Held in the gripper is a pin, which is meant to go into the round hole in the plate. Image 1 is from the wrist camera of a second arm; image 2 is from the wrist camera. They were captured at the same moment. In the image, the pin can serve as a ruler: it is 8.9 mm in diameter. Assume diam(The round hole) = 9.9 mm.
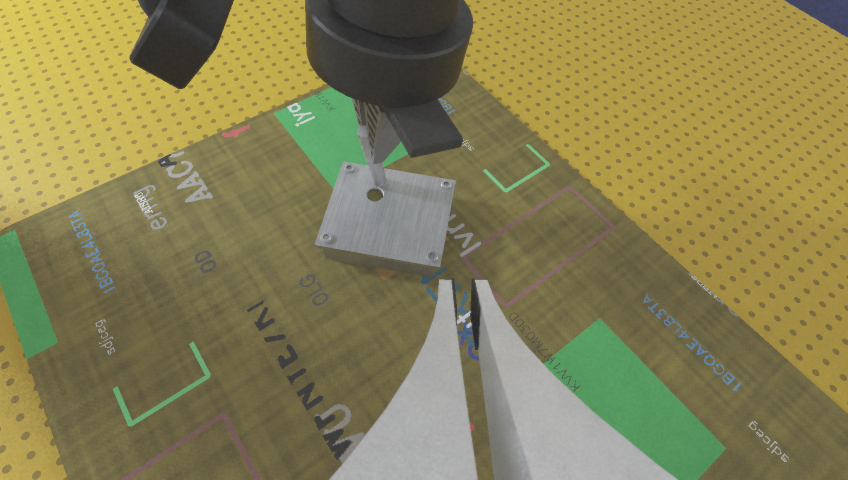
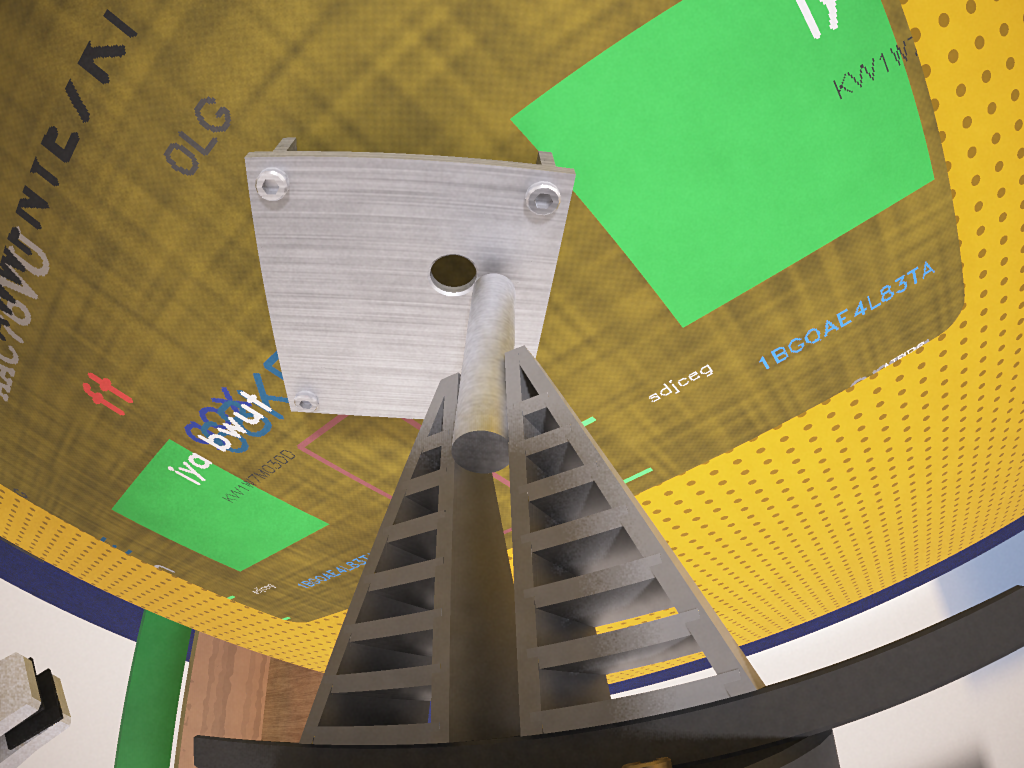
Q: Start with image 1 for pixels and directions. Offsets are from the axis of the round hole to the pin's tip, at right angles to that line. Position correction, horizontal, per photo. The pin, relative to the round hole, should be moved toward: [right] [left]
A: Left
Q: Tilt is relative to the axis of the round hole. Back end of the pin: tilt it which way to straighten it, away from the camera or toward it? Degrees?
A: Away from the camera, 2°
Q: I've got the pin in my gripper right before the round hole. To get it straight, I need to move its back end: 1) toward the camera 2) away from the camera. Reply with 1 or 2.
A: 2
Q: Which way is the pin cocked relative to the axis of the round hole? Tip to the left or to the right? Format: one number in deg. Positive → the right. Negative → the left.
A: 8
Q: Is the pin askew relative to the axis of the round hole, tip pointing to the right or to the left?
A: Right
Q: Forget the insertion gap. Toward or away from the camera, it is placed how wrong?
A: Too far away from the camera
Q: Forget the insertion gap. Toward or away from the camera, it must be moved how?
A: Toward the camera
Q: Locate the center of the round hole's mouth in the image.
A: (375, 194)
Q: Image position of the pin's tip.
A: (379, 180)
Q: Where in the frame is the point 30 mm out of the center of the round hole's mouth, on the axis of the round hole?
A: (372, 162)
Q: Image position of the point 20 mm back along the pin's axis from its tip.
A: (373, 160)
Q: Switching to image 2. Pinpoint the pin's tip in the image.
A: (493, 292)
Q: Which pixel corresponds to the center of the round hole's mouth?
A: (453, 275)
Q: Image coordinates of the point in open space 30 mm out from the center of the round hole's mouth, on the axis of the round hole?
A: (448, 377)
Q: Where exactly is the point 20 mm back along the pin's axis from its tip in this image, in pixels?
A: (489, 347)
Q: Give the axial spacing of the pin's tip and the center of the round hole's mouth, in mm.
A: 3 mm
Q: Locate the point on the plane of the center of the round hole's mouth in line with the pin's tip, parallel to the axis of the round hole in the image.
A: (493, 282)
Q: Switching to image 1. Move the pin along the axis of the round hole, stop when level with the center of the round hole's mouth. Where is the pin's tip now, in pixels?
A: (379, 183)
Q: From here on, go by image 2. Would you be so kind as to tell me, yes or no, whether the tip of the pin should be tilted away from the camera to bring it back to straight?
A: No
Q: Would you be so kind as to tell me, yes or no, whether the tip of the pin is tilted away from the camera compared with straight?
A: Yes
